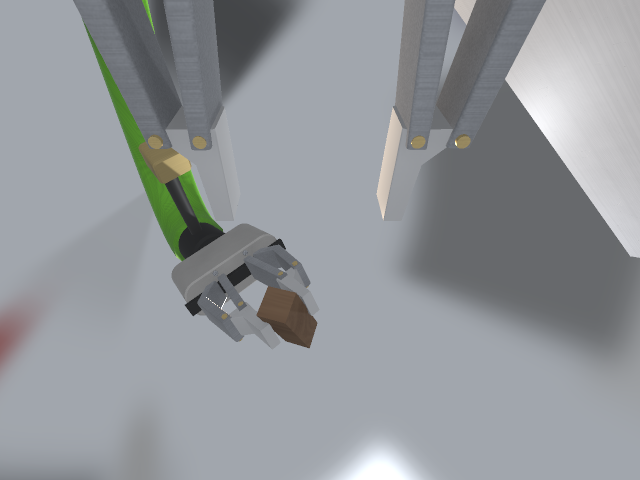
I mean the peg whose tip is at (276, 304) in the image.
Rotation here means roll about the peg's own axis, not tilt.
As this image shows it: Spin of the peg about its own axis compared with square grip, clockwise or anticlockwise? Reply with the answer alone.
Anticlockwise
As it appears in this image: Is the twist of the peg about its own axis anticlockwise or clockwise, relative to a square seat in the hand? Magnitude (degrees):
Anticlockwise, 29°
